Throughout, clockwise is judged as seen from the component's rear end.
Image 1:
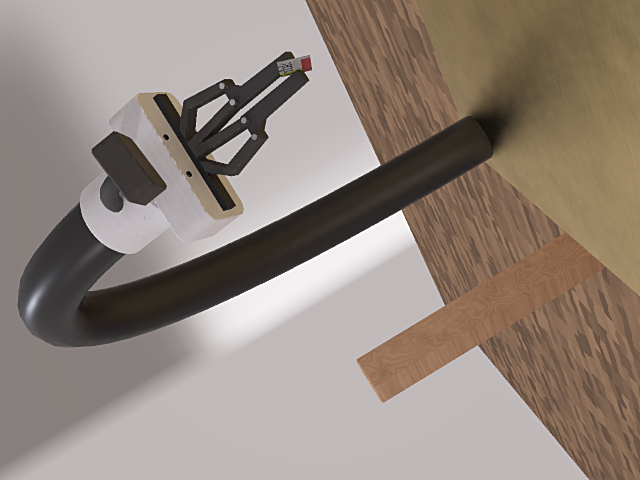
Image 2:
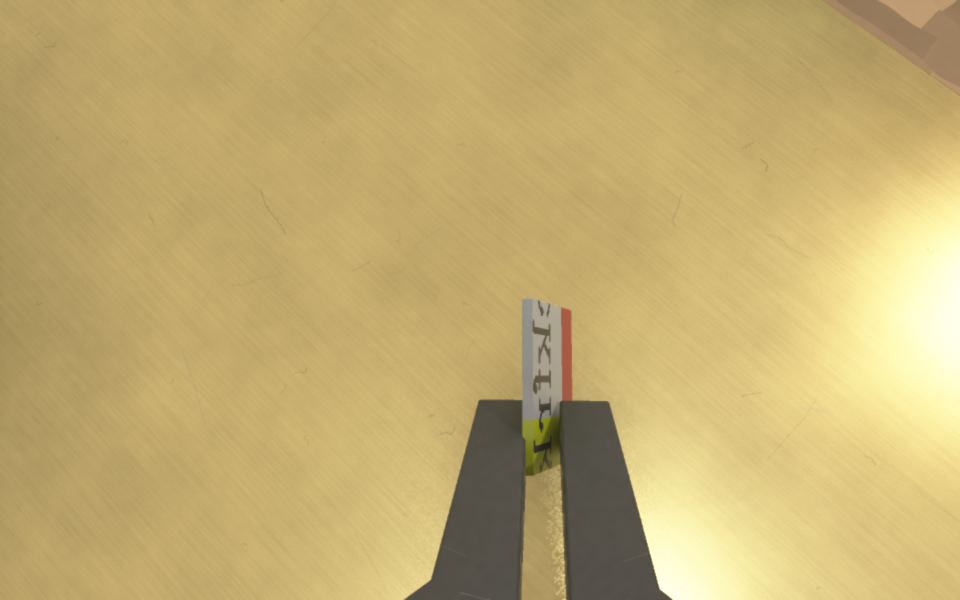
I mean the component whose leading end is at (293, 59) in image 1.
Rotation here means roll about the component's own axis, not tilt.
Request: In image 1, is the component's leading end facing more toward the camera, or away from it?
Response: Toward
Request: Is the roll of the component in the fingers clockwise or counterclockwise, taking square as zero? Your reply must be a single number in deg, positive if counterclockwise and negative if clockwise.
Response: 20
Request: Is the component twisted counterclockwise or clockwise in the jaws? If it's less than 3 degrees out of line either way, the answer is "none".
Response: Counterclockwise
